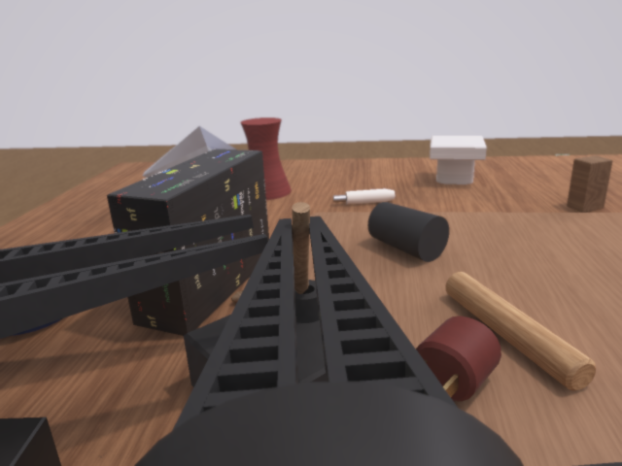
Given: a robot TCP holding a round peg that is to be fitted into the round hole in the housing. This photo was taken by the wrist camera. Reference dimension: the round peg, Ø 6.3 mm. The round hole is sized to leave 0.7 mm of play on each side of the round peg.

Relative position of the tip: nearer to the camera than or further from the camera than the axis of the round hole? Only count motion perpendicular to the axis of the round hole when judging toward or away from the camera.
nearer

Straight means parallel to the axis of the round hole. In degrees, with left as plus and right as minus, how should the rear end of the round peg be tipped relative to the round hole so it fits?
+3°

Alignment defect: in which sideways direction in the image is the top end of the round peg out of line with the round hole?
Right

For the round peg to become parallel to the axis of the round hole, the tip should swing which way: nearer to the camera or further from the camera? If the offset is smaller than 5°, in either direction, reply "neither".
nearer

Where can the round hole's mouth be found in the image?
(305, 289)

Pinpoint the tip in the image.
(300, 292)

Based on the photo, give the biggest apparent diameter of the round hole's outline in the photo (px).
19

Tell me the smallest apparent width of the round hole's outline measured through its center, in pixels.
9

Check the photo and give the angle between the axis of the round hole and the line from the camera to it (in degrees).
61

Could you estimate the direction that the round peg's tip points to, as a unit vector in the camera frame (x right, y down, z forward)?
[-0.01, 0.79, 0.61]

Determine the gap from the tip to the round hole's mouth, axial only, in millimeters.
0.4

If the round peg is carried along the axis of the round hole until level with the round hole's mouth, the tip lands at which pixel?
(300, 293)

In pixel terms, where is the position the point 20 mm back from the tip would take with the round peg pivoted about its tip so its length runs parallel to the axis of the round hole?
(297, 246)

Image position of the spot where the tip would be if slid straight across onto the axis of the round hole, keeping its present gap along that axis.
(305, 288)

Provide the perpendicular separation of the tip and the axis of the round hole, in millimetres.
3.9
